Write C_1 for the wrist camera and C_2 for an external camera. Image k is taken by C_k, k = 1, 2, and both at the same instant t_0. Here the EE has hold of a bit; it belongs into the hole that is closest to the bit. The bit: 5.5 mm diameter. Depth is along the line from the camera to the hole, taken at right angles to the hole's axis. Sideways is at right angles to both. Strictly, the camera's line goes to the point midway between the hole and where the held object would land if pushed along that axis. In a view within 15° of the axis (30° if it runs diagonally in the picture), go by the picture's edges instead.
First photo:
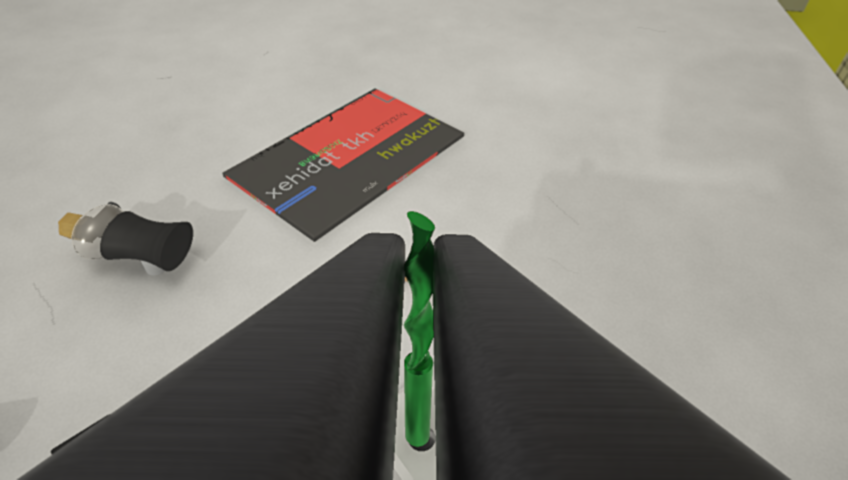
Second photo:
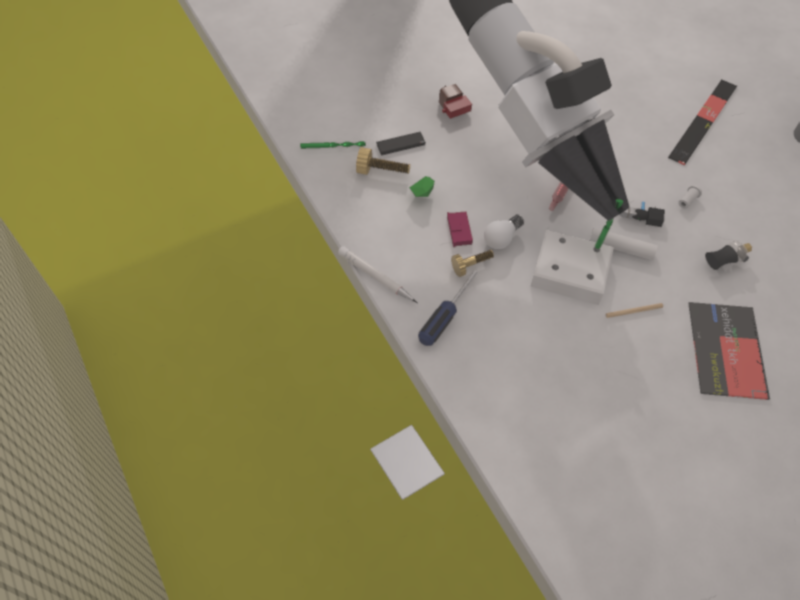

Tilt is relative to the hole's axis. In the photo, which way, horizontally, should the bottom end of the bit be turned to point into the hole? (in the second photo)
Right
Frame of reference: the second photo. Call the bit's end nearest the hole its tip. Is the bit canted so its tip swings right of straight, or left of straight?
Left
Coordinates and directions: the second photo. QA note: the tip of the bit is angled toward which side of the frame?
Left
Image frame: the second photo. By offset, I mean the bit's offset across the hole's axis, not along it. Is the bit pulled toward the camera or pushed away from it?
pushed
